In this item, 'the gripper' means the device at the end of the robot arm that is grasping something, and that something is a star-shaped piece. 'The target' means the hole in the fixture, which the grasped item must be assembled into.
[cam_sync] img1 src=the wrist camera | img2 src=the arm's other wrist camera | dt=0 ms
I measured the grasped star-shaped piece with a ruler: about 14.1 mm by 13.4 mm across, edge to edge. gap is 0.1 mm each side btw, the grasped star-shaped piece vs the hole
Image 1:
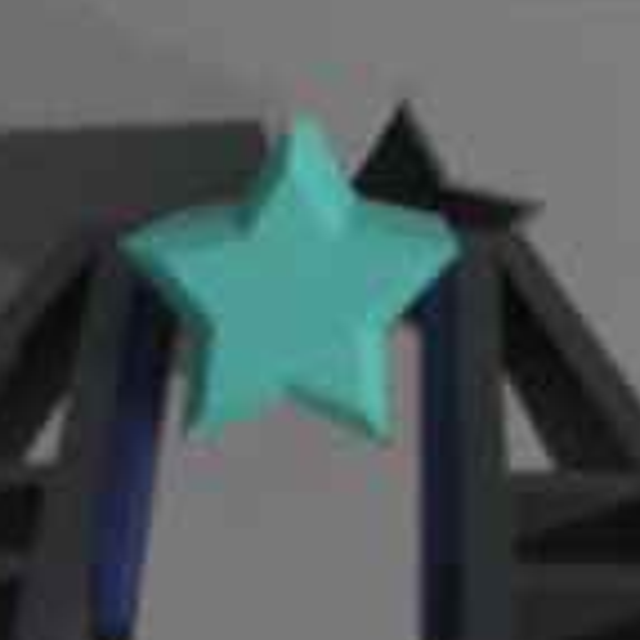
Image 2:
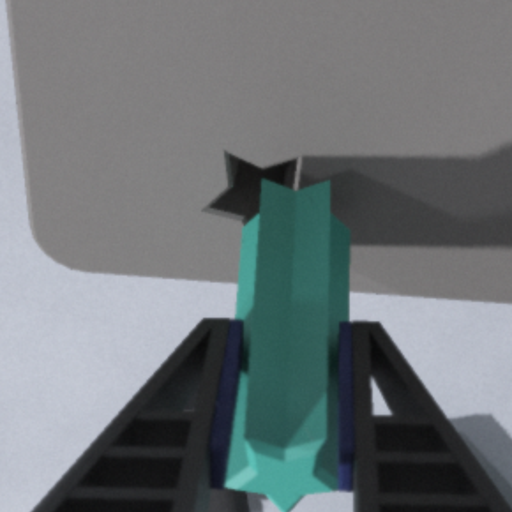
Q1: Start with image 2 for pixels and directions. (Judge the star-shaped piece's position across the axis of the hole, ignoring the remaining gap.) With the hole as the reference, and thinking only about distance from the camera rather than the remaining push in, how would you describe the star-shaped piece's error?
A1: Closer to the camera than the target

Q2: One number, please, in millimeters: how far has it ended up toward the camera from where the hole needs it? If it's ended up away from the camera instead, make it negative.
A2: +1 mm

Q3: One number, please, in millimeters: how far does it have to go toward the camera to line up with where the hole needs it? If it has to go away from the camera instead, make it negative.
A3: -1 mm

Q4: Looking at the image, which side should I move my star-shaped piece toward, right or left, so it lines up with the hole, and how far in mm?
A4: Left, 5 mm

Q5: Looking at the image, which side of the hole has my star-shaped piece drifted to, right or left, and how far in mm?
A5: Right, 5 mm

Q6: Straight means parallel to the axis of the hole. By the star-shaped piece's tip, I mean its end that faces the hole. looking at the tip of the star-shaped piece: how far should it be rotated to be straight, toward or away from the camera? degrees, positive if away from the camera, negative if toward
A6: +6.4°

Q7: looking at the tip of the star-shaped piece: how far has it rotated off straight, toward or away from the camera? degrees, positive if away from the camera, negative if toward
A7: -6.4°

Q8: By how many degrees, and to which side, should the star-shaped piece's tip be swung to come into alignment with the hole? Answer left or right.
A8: 5.1 degrees, right

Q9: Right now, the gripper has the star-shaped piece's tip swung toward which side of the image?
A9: Left
